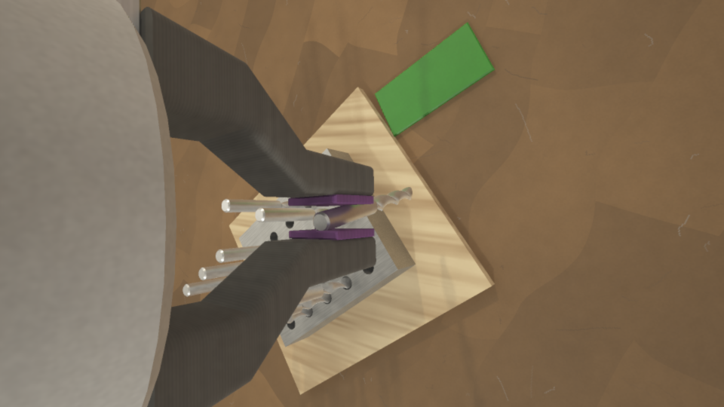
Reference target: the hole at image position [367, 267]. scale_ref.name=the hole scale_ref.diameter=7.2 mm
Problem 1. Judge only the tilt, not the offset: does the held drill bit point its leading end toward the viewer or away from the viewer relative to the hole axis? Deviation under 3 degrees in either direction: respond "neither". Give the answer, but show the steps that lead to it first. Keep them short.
If it were straight, the held drill bit would be seen about 26° from end-on
It's seen about 22° from end-on
Its tail end leans 26 - 22 = 4° toward the viewer, so its leading end points away from the viewer
So: away
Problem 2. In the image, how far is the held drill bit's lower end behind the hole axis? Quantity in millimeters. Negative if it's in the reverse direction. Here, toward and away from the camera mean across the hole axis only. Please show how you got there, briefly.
Leading end at [409, 193], hole at [367, 267]
Gap along the axis ≈ 3.6 mm
Pushed straight in, it lands at [413, 193]
Its miss has a component of 52.9 px toward the viewer
Scale that way ≈ 1.79 px/mm
Offset = 52.9 / 1.79 = 29.6 mm
So: -29.6
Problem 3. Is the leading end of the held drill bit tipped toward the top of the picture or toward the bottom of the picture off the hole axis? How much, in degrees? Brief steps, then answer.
Leading end at [409, 193]
50 mm back along its center line: [356, 210]
If it were straight, that would be at [345, 187]
The difference has a component of 24.5 px toward the bottom of the picture
At about 2.92 px/mm, that's 24.5 / 2.92 = 8.4 mm
Its tail end leans asin(8.4 / 50) = 10° that way, so its leading end points toward the top of the picture
So: 10 degrees up
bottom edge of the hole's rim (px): [368, 274]
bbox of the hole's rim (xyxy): [362, 260, 373, 274]
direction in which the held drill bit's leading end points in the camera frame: [0.48, -0.14, 0.87]
